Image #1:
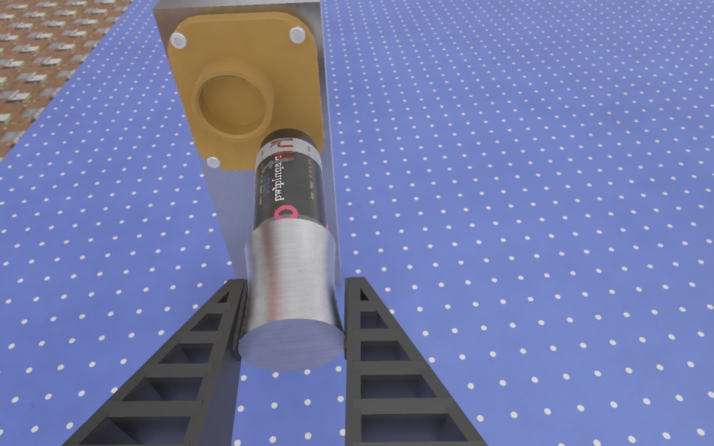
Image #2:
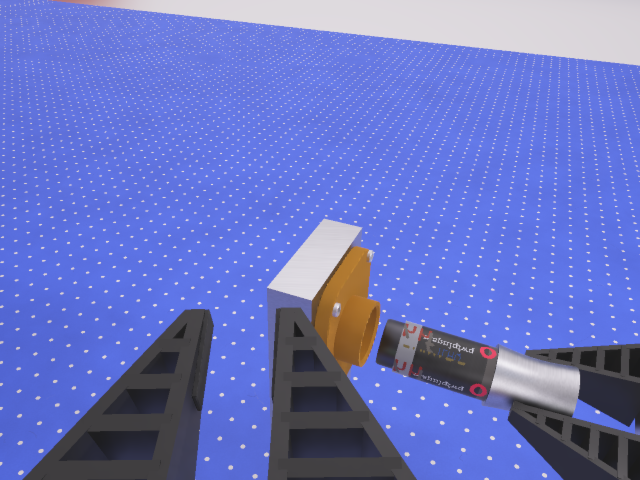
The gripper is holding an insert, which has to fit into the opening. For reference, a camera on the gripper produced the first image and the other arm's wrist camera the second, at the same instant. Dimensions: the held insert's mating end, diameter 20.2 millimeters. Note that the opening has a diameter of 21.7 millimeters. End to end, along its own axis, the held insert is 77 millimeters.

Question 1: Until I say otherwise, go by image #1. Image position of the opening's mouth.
(232, 108)
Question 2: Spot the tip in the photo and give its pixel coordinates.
(288, 150)
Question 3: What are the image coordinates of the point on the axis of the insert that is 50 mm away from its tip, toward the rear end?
(291, 260)
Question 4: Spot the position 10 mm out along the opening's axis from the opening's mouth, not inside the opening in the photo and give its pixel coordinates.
(227, 124)
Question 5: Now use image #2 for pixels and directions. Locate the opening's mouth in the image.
(370, 334)
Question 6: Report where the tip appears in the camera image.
(382, 340)
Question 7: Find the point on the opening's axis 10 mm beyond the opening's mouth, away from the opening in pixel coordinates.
(394, 341)
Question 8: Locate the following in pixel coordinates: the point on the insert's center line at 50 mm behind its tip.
(500, 377)
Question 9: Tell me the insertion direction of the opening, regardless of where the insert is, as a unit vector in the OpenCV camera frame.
[-0.92, -0.23, 0.32]
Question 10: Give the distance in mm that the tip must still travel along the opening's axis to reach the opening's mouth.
1 mm
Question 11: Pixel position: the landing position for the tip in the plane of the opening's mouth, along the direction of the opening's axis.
(379, 339)
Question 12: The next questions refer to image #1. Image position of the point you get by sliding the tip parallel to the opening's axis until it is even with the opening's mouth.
(288, 148)
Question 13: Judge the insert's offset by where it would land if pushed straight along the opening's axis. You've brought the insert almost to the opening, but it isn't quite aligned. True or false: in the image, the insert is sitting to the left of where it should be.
False
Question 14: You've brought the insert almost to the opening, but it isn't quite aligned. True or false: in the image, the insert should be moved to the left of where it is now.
True
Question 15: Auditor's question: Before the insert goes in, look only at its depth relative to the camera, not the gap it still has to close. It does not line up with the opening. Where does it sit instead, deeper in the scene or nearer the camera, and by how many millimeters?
Deeper in the scene, 11 mm
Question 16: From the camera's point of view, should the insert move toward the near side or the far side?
Toward the near side.
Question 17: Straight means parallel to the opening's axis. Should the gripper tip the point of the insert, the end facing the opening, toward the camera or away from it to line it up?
Away from it
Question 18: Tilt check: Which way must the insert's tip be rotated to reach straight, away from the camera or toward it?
The tip must be rotated 3° away from the camera.
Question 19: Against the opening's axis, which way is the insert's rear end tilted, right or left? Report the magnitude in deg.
Right, 5 degrees
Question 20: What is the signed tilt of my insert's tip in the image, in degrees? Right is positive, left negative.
-5°
